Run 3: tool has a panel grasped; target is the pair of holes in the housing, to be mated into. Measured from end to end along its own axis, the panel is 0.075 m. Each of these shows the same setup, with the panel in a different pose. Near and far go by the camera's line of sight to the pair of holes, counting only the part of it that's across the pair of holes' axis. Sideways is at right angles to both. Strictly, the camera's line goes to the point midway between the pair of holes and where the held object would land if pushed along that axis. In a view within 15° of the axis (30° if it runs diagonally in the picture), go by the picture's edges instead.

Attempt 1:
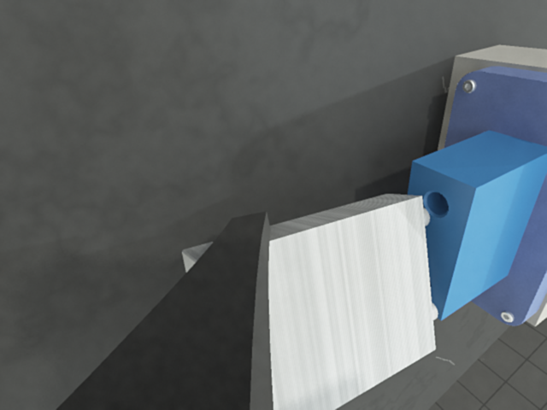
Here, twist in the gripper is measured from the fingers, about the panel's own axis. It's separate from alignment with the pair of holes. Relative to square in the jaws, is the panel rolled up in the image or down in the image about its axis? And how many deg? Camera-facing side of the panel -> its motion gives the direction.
0°
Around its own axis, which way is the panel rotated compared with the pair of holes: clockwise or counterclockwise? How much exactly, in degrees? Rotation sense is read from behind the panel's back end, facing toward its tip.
Counterclockwise, 22°
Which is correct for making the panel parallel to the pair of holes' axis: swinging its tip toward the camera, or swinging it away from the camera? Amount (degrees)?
Toward, 6°
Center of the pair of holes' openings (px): (427, 245)
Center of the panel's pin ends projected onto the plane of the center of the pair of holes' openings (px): (432, 259)

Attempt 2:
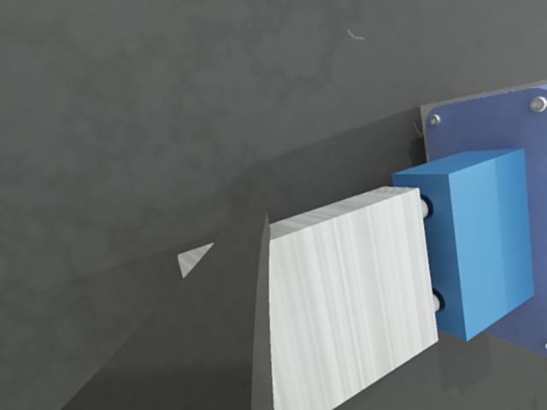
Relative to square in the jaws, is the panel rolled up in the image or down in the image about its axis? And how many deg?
0°
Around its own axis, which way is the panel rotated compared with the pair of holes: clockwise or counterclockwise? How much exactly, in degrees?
0°
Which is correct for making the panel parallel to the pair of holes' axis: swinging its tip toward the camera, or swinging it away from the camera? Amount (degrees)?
0°
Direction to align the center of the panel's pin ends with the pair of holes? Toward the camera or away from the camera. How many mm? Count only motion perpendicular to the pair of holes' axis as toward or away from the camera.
0.0 mm
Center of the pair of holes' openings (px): (427, 254)
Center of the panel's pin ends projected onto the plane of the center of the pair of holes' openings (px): (427, 254)
